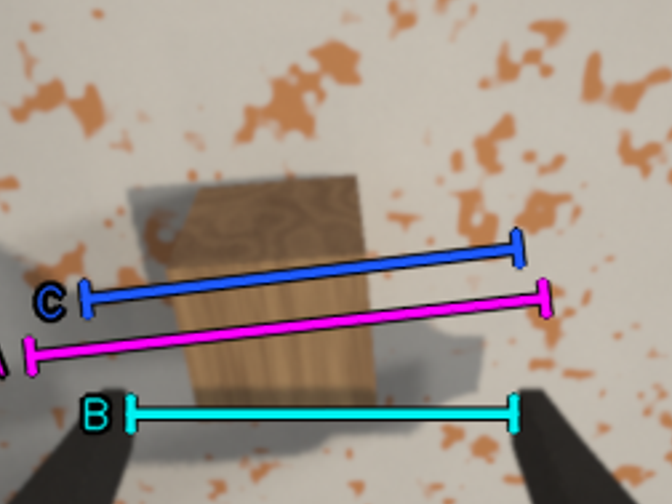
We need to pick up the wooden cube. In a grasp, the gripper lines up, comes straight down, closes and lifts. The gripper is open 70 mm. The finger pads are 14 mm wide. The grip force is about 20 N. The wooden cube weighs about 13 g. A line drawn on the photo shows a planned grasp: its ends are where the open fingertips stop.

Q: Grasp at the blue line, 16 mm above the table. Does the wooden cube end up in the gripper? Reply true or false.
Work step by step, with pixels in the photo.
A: Open fingertips: [85, 299] and [517, 248]
Way in: clear.
The fingers overlap it by 12 mm from their tips.
Width at the pads: 28 mm
Once gripped, the pads press on it head-on.
Weight: about 13 g
Center of mass: [282, 291], 4 mm horizontally from the middle of where it's gripped
The pads can hold that.
Answer: true
